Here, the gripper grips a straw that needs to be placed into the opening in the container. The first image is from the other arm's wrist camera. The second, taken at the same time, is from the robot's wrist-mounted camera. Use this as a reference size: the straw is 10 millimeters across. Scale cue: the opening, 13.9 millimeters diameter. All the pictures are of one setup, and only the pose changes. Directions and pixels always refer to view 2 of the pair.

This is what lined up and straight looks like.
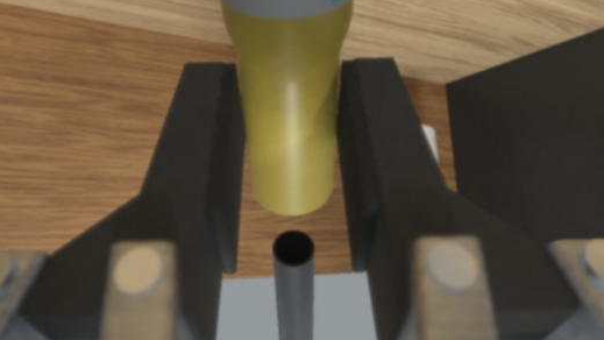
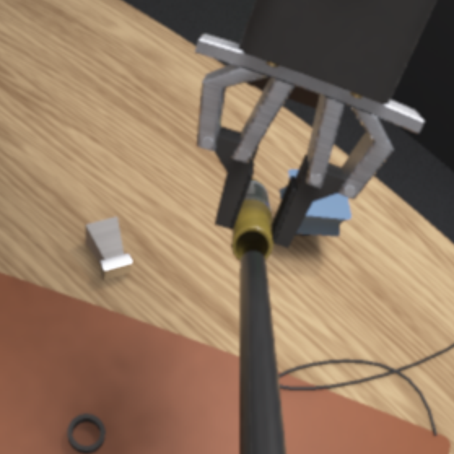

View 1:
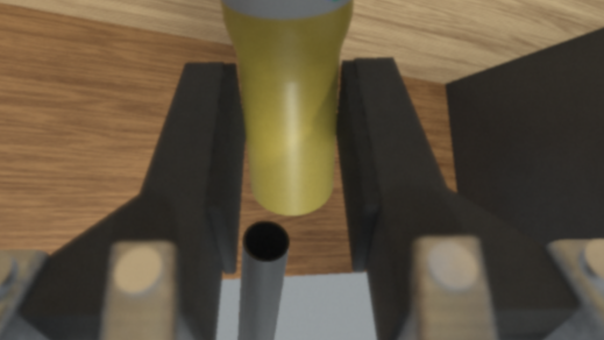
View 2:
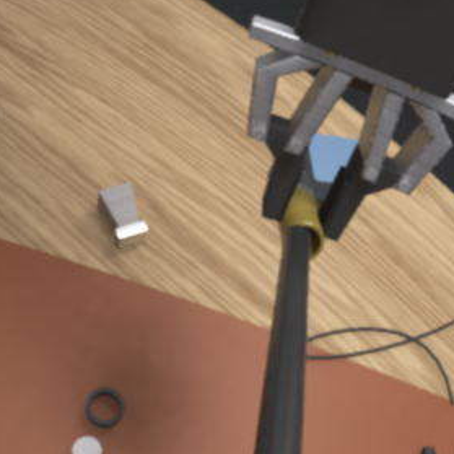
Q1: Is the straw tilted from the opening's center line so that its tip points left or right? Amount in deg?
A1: 6.3° right
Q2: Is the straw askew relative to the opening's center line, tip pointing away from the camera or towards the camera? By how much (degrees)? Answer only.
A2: 2.3° away
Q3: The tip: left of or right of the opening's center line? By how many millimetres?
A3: 1.9 mm left
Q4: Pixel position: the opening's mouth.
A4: [303, 242]
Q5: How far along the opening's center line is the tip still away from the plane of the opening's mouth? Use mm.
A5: 11.7 mm

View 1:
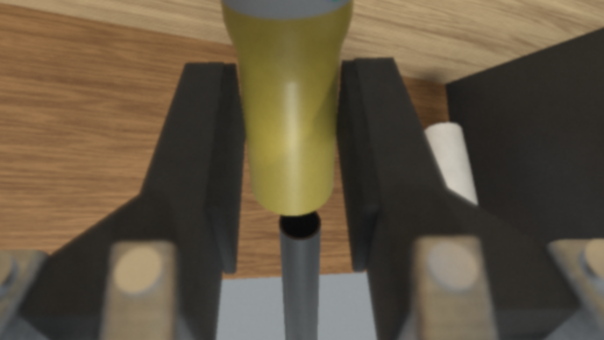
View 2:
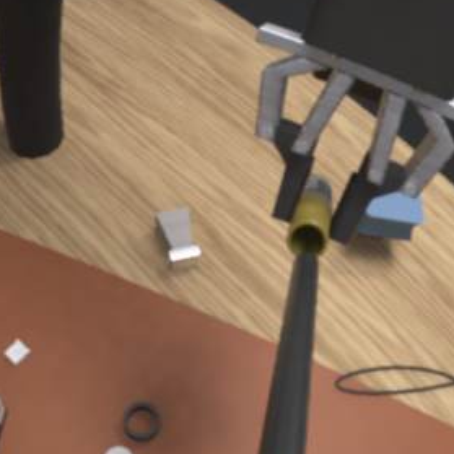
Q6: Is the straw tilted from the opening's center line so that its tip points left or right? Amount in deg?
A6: 0.0°
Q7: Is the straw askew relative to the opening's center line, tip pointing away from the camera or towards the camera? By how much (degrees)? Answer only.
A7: 0.0°
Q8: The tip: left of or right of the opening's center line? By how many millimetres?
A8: 0.7 mm right
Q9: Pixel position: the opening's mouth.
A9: [307, 241]
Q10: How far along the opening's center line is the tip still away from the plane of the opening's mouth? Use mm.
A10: 17.4 mm

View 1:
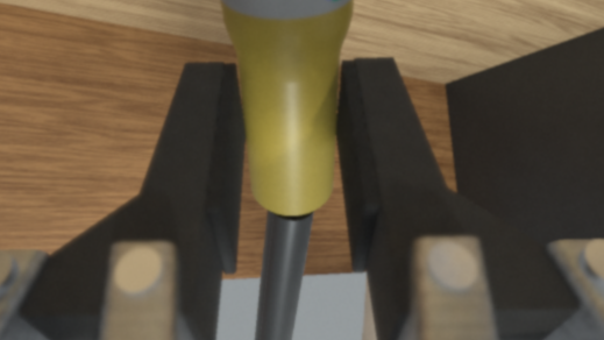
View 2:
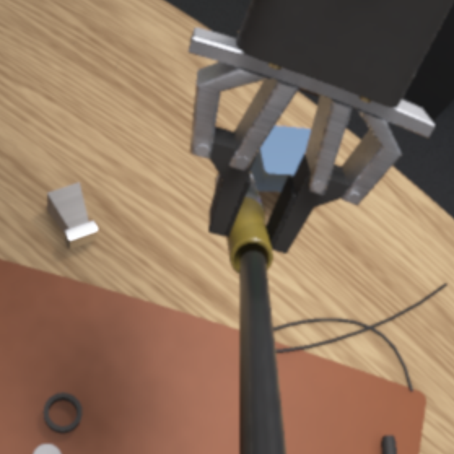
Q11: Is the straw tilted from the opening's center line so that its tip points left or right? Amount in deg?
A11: 3.2° right
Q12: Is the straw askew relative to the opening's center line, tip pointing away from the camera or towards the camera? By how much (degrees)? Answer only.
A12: 7.8° away
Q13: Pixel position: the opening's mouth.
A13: [251, 258]
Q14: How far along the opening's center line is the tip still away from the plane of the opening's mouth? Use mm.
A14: 5.5 mm

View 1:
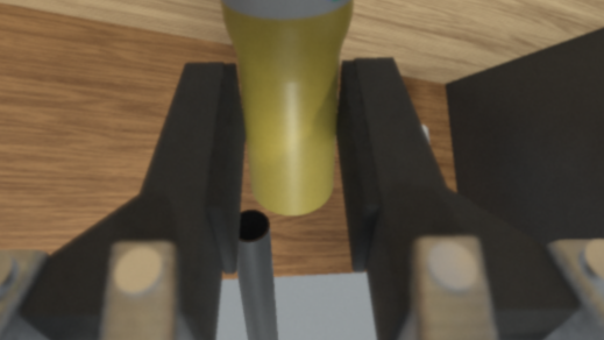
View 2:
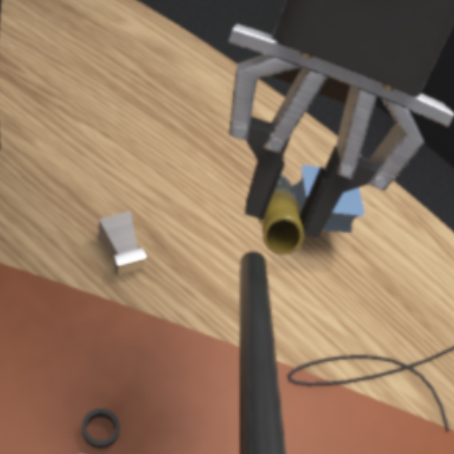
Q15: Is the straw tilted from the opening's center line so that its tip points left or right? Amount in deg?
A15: 0.0°
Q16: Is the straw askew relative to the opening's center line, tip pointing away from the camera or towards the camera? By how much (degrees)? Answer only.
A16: 0.0°
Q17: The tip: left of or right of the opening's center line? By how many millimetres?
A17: 13.2 mm left
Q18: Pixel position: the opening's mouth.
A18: [283, 235]
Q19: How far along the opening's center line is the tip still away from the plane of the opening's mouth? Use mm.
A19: 23.7 mm

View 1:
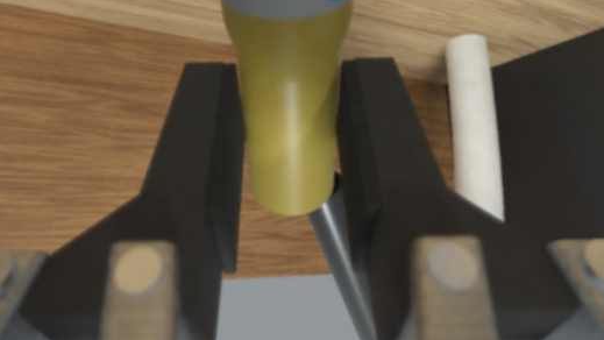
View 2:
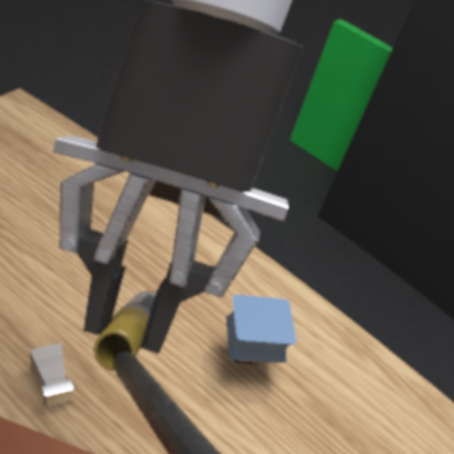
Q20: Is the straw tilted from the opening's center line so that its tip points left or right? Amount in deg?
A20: 19.1° left
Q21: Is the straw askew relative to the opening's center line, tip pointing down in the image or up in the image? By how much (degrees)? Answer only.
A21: 2.1° down
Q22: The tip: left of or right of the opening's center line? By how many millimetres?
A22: 4.8 mm right
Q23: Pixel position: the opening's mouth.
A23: [114, 350]
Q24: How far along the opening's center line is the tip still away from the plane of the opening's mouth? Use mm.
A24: 3.7 mm
